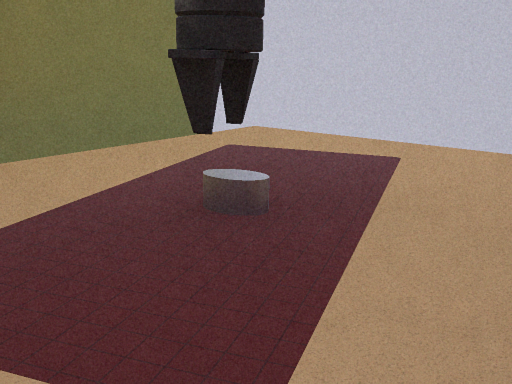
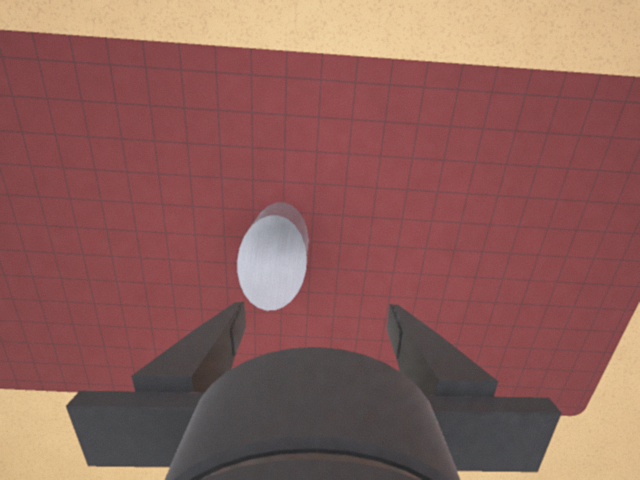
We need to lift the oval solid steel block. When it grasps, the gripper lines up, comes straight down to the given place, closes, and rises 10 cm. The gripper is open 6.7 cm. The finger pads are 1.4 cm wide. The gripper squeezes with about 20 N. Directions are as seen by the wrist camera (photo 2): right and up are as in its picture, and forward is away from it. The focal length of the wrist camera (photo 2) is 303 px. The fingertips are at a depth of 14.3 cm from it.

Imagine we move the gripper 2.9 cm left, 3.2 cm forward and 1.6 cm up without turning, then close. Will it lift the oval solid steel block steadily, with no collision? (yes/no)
no

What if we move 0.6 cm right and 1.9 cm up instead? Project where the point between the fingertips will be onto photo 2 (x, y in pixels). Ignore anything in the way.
[330, 275]

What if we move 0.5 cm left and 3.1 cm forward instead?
[309, 301]

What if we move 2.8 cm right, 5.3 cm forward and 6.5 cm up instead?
[360, 193]

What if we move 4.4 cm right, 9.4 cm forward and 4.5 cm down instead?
[374, 342]

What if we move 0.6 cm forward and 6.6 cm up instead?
[316, 177]

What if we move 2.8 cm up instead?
[315, 254]

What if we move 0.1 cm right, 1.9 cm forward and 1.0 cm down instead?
[318, 325]

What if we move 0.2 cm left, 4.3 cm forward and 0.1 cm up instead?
[313, 295]
